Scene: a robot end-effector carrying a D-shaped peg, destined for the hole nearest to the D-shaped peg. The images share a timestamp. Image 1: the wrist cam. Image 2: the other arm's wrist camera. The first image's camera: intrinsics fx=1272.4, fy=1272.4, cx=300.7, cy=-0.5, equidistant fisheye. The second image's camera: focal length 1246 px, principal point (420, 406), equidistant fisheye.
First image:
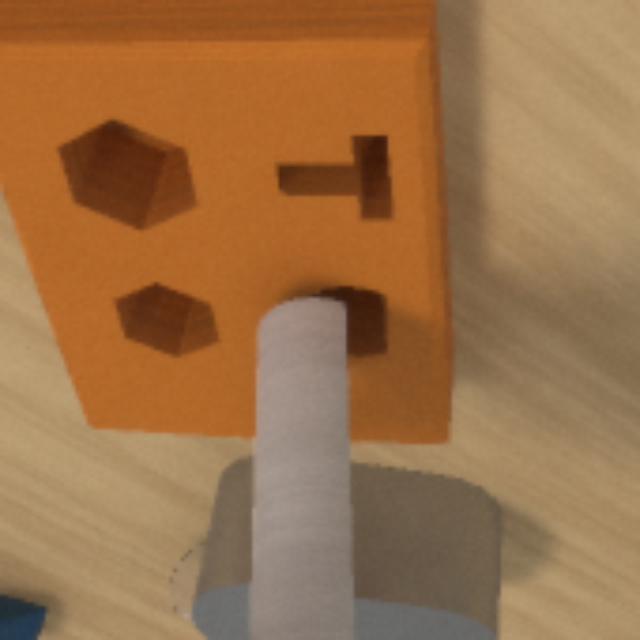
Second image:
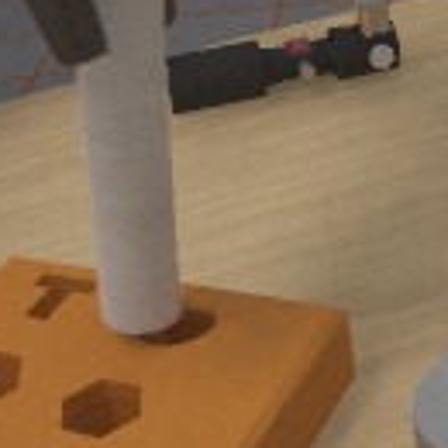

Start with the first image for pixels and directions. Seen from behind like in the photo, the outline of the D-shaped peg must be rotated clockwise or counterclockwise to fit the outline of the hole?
counterclockwise
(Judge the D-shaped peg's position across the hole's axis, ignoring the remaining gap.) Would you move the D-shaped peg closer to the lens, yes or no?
No
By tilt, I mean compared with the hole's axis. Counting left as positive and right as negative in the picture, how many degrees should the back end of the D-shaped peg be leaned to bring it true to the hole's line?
7°
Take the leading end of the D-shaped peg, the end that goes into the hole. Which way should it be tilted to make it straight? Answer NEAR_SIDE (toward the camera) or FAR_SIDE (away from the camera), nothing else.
FAR_SIDE
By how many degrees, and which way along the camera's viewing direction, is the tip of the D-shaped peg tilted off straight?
2° toward the camera
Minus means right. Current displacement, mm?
5.1 mm
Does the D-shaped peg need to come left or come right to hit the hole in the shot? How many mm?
Right, 5.1 mm
